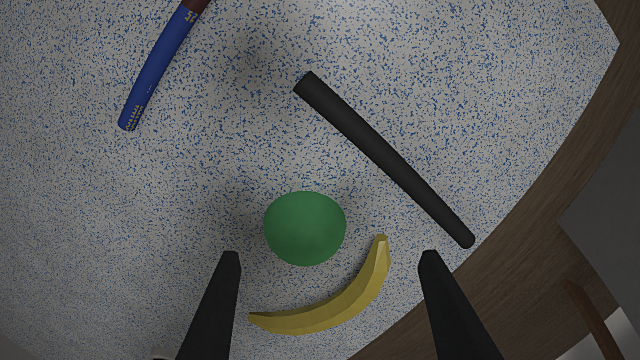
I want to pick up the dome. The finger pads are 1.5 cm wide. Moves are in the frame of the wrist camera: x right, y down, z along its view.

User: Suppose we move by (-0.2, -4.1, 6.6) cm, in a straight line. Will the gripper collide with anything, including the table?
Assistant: No.

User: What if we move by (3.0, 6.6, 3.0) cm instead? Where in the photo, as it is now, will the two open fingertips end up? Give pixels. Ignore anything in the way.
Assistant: (311, 352) and (441, 341)

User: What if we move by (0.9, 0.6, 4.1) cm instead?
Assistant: (273, 253) and (411, 251)
